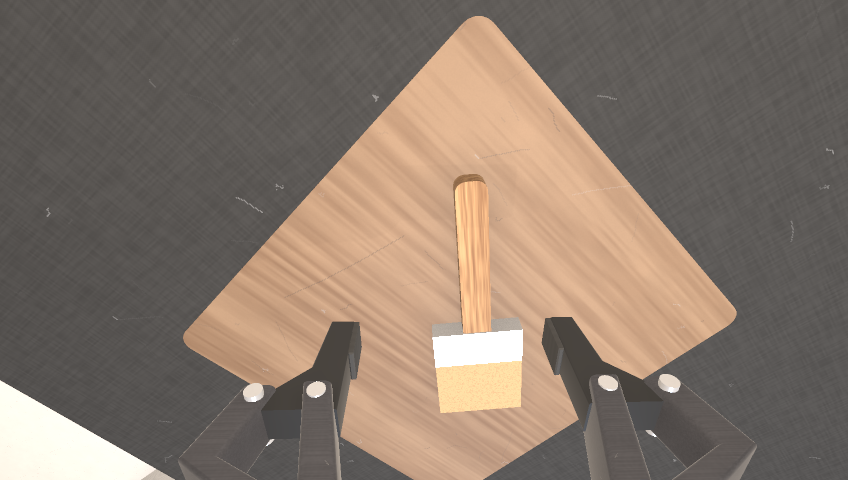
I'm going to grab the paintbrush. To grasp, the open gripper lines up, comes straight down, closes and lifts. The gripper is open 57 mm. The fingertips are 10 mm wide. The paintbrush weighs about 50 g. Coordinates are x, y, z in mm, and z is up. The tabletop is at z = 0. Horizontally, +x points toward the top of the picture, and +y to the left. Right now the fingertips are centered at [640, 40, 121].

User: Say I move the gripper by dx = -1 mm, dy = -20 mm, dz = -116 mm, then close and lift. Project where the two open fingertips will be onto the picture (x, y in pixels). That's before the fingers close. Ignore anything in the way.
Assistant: [420, 198] and [521, 196]

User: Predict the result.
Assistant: It's held firmly, and lifts cleanly.
